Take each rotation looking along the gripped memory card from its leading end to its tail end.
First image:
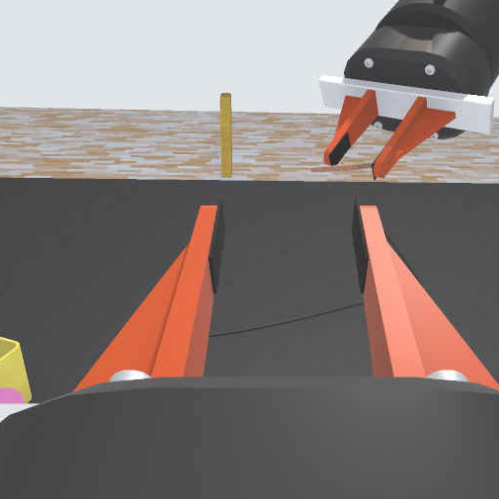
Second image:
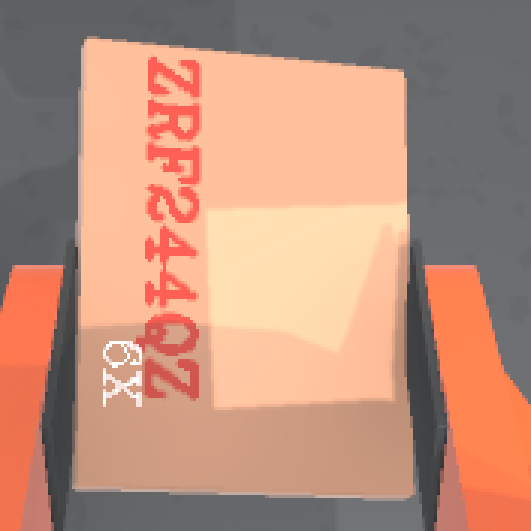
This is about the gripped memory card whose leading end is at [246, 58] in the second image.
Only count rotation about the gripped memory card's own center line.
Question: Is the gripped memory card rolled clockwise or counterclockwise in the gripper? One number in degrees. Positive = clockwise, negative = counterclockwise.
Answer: -15
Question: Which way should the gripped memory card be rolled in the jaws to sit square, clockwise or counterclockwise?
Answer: clockwise
